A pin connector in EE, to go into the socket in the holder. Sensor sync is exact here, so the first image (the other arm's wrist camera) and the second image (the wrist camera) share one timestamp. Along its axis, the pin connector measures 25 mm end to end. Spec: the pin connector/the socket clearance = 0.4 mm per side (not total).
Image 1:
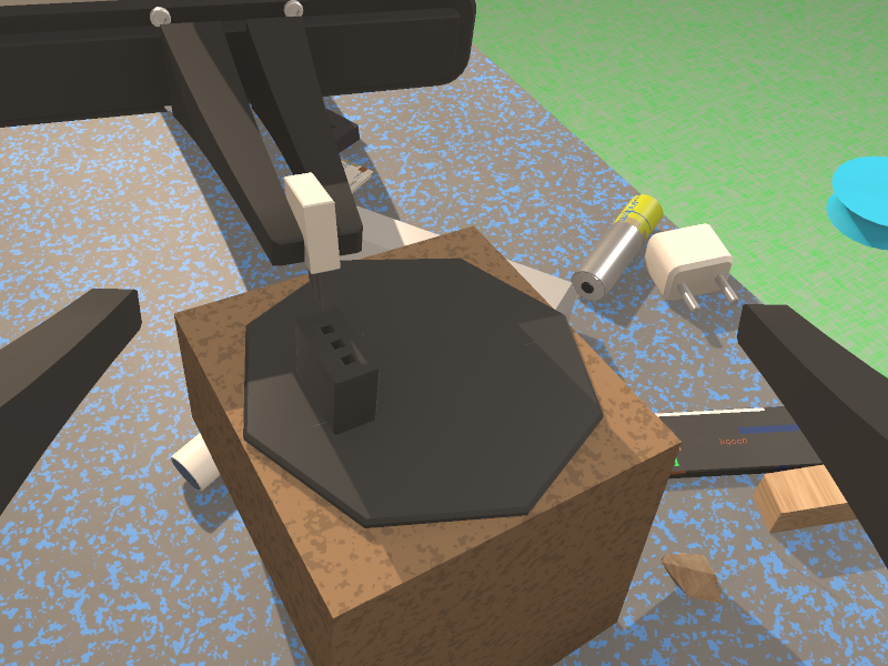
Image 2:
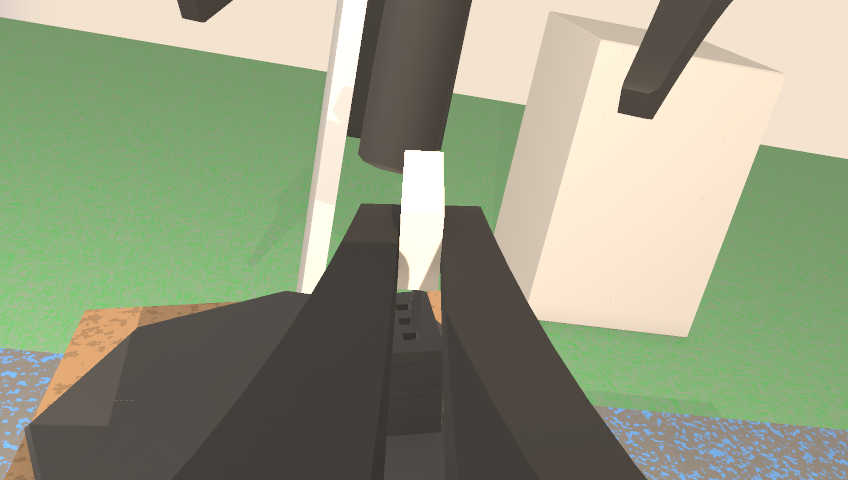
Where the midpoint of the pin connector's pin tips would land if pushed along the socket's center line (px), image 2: (414, 342)
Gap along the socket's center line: 7.5 mm
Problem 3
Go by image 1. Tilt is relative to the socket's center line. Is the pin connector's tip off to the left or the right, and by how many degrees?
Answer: The right, 6°
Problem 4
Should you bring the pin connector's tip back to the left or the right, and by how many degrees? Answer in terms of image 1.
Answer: The left, 6°
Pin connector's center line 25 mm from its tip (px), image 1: (308, 189)
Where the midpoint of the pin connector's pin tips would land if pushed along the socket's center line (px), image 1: (320, 322)
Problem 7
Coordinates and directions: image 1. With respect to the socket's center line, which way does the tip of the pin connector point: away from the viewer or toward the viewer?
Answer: Toward
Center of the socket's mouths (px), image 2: (406, 320)
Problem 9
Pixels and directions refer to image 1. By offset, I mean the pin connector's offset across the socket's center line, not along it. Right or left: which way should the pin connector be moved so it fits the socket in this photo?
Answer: right
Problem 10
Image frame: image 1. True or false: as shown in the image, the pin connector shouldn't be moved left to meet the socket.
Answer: True
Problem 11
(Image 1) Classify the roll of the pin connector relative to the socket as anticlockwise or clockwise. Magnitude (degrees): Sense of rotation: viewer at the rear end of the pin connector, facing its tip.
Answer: Clockwise, 9 degrees
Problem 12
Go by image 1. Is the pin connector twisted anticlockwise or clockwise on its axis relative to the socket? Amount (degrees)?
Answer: Clockwise, 9 degrees
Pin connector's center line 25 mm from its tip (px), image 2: (423, 180)
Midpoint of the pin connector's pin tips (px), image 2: (415, 304)
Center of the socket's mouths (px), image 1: (337, 343)
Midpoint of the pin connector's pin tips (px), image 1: (320, 297)
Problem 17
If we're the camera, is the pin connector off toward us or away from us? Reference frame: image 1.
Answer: away from us
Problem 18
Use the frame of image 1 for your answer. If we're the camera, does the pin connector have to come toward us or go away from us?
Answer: toward us
